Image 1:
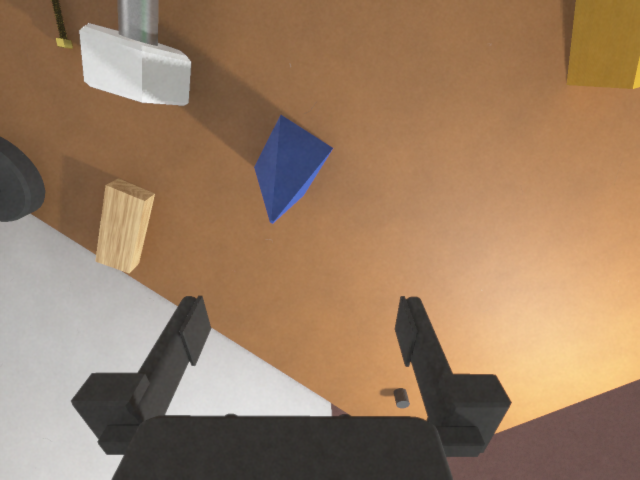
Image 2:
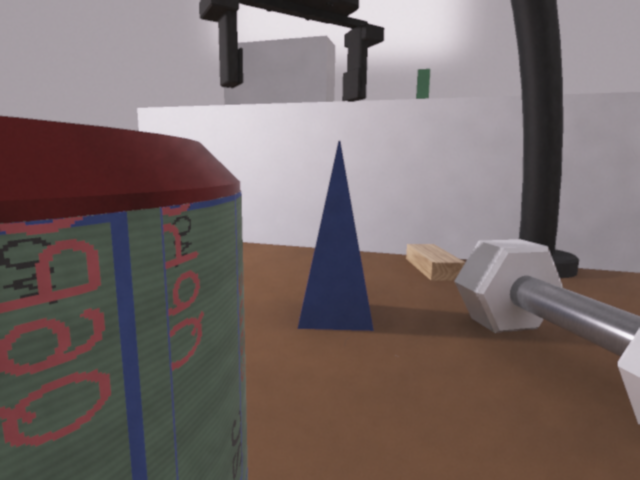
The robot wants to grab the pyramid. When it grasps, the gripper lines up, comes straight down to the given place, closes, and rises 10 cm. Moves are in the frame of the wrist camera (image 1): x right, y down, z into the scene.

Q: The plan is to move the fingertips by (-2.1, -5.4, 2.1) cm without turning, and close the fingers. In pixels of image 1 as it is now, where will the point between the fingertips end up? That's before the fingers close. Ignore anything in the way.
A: (269, 211)

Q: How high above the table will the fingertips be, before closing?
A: 13.1 cm

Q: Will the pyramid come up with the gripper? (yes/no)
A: yes

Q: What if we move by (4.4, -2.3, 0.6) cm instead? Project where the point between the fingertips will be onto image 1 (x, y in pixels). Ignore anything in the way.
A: (386, 266)

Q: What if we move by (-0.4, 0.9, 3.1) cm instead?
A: (299, 315)

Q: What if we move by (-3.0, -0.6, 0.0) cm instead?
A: (243, 301)

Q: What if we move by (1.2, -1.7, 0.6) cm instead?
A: (324, 276)

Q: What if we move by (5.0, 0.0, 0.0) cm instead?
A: (399, 312)

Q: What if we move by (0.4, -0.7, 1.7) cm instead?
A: (311, 293)

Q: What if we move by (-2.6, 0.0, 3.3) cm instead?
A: (264, 299)

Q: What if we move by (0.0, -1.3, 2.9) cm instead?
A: (305, 279)
